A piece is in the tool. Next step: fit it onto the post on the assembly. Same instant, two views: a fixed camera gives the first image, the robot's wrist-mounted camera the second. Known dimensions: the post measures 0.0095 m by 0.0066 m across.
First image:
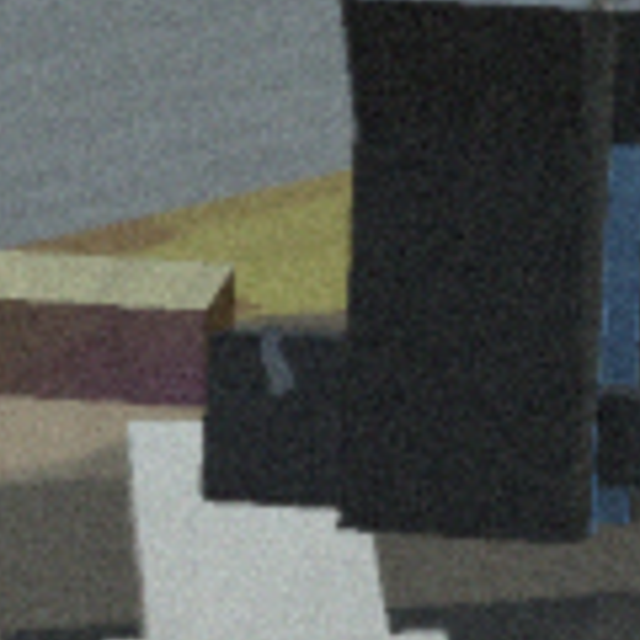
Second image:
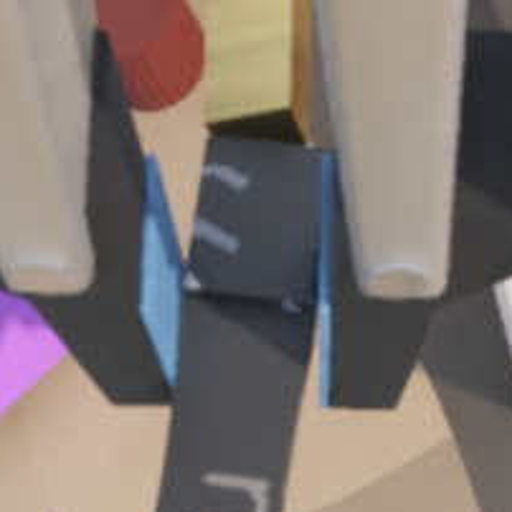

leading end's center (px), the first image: [234, 412]
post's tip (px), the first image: [220, 336]
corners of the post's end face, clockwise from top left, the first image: [235, 264], [235, 361], [205, 408], [205, 310]
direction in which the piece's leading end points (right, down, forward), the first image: [-0.97, -0.03, 0.25]
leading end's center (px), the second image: [272, 171]
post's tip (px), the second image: [256, 134]
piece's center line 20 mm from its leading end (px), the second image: [246, 342]
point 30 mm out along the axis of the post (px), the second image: [248, 409]
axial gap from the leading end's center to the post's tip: 0.9 mm
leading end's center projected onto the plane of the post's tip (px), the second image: [273, 163]
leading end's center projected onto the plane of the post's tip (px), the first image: [220, 411]

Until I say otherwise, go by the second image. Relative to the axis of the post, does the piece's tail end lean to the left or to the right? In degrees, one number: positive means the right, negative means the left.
-7

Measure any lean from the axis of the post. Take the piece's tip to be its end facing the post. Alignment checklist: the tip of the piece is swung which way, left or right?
right

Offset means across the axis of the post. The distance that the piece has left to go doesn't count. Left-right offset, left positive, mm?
-1.9 mm

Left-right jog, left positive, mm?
1.9 mm

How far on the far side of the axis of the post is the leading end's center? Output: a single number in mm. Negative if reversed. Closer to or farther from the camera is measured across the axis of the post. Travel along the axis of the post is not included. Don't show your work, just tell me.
4.8

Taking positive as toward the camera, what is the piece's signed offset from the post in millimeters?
-4.8 mm

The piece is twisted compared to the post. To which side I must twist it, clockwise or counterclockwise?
Counterclockwise

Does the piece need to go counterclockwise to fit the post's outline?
Yes

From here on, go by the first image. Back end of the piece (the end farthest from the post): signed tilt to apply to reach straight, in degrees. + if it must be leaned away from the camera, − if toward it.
7°

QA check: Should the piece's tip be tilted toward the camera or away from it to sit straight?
The tip should be tilted 7° toward the camera.

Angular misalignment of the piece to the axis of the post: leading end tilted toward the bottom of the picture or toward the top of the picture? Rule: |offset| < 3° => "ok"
ok
